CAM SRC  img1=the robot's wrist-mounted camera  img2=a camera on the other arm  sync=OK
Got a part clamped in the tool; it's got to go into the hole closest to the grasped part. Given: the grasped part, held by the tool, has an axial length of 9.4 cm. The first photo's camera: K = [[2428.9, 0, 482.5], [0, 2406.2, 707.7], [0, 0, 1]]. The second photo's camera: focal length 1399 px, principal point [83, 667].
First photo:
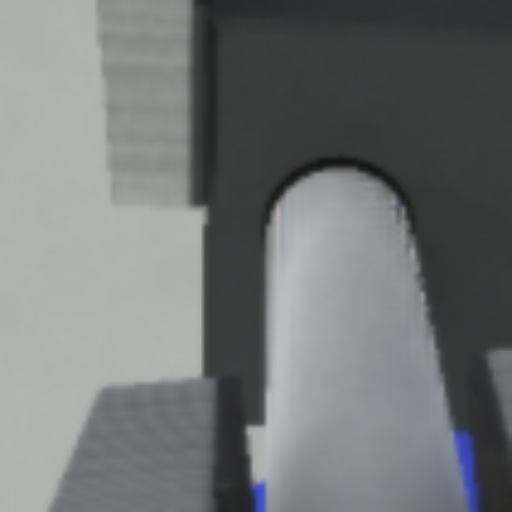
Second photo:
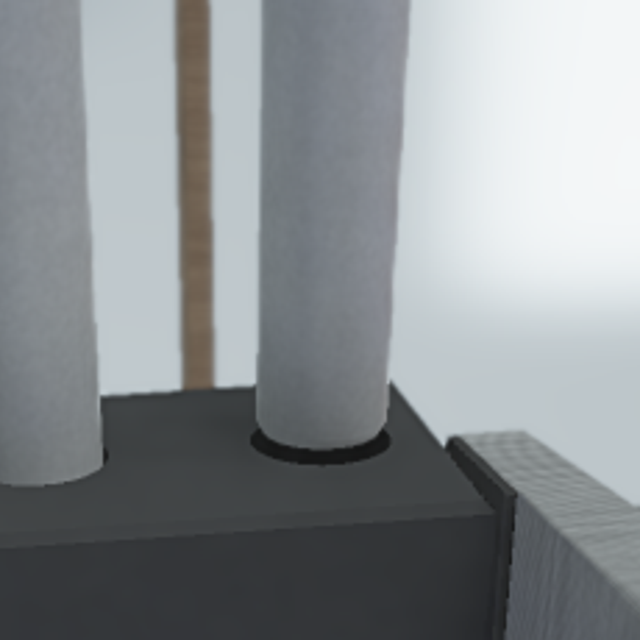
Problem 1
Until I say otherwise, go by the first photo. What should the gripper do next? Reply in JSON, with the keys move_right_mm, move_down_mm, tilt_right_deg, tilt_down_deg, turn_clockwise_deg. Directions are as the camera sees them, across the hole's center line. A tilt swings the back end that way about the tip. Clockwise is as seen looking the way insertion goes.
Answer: {"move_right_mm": 0.0, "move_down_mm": 0.0, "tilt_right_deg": 0, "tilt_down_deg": 0, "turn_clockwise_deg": 0}

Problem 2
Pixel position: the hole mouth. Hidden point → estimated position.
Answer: [339, 233]

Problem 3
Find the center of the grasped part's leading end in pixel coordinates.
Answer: [339, 236]

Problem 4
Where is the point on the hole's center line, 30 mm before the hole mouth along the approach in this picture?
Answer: [350, 348]

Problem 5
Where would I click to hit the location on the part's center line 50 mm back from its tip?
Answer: [361, 455]

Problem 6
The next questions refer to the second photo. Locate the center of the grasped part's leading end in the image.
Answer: [320, 428]

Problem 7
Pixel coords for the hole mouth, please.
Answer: [320, 439]

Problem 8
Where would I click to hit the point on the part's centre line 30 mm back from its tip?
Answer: [334, 36]

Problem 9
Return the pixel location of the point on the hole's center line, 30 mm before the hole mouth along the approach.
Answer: [334, 51]

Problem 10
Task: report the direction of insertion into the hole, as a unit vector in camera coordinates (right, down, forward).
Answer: [0.05, 0.87, 0.50]

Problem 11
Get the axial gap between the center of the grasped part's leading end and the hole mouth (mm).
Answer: 1 mm

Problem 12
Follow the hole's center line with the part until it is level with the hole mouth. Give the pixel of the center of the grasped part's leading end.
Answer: [320, 439]

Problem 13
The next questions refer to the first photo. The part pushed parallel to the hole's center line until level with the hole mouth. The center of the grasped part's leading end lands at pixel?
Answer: [339, 233]

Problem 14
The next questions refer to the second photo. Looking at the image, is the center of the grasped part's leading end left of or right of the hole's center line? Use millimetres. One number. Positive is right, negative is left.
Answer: 0
